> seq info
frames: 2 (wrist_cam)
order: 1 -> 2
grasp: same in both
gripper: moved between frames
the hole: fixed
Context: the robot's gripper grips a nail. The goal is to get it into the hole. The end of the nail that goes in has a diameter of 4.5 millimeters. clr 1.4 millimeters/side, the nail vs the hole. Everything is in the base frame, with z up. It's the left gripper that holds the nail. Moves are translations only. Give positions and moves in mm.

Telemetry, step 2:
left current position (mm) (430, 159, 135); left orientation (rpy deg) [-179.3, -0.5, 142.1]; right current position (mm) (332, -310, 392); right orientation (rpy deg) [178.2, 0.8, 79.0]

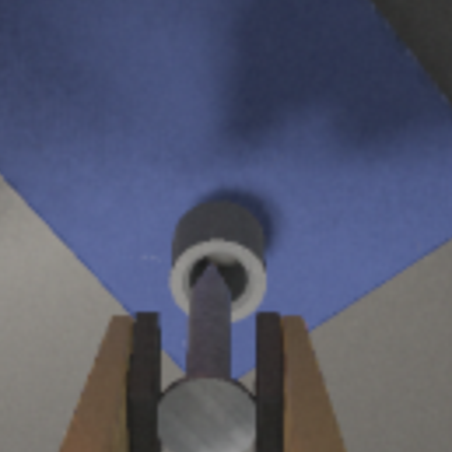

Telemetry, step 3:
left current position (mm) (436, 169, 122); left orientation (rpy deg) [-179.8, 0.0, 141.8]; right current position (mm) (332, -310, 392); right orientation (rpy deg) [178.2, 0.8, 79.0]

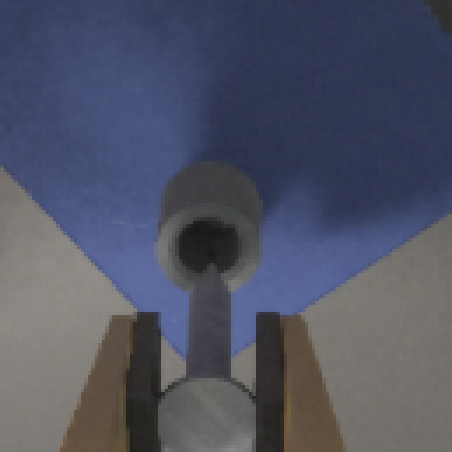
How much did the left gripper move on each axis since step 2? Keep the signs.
(6, 10, -13)

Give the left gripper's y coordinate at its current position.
169 mm
